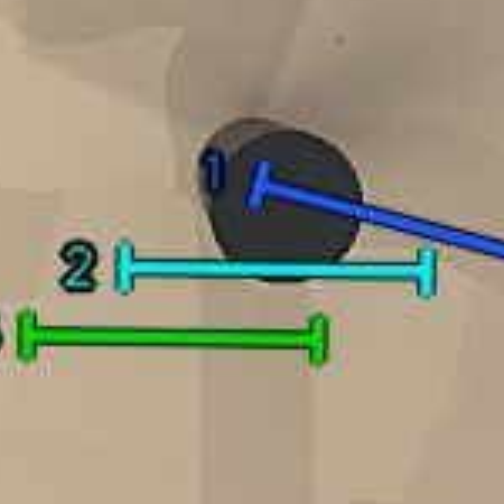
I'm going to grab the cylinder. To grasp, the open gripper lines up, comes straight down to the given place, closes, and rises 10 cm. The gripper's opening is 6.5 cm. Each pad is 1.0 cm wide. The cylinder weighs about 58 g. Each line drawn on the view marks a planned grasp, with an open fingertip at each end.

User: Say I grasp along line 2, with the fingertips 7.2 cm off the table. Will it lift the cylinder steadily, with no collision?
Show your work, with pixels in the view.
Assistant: Open fingertips: (124, 267) and (426, 271)
Way in: clear.
The fingers overlap it by 1.6 cm from their tips.
They meet a corner or a slope.
That's too steep for friction to hold.
Answer: No
